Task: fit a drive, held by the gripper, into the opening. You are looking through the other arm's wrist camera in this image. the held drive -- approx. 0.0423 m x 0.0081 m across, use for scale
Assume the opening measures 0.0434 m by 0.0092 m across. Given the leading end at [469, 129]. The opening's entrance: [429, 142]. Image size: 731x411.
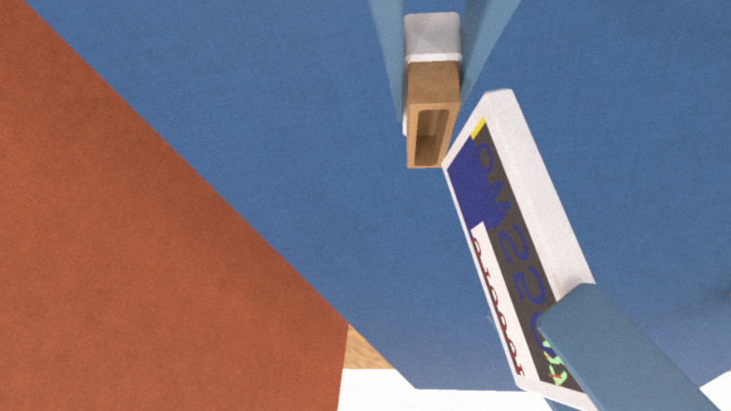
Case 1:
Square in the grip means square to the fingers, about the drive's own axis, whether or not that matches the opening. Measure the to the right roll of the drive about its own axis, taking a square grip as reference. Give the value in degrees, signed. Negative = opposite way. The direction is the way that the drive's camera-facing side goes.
+10
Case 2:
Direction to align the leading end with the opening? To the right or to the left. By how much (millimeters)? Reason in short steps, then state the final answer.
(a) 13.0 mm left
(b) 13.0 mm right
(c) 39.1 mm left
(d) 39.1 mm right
Leading end at [469, 129], opening at [429, 142]
Gap along the axis ≈ 3.5 mm
Pushed straight in, it lands at [468, 119]
Its miss has a component of 40.4 px to the right
Scale that way ≈ 3.1 px/mm
Offset = 40.4 / 3.1 = 13.0 mm
Final answer: a
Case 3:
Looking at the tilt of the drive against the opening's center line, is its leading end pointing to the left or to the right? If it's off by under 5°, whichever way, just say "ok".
Left
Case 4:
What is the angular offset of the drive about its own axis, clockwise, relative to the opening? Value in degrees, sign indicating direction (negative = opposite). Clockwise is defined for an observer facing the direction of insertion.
+9
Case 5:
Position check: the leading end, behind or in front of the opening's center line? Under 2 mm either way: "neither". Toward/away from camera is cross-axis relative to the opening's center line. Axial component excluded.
In front
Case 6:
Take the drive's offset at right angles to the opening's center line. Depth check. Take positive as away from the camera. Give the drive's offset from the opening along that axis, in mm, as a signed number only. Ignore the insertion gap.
-13.6
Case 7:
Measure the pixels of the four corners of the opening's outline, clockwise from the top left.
[418, 110], [450, 109], [436, 165], [413, 166]
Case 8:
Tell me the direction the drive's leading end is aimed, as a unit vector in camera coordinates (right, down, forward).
[-0.26, -0.93, 0.28]
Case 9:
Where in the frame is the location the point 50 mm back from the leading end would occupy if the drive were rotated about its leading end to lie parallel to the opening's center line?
[481, 298]
